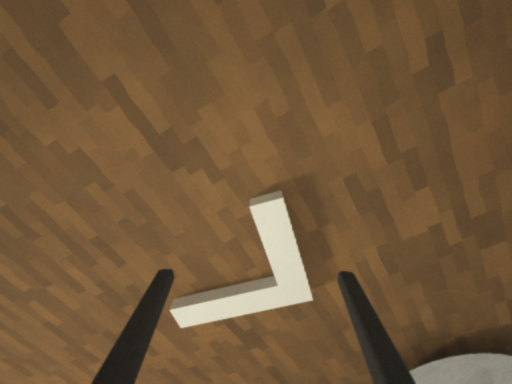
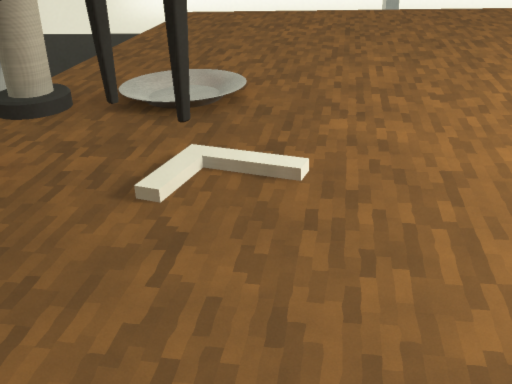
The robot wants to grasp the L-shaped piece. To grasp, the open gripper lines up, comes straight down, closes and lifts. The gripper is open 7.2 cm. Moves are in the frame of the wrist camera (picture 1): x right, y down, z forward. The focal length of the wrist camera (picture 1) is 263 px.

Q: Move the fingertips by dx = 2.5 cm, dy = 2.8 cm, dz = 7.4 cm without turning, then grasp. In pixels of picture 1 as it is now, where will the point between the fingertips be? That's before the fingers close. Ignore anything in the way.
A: (289, 281)

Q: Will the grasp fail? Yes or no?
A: Yes
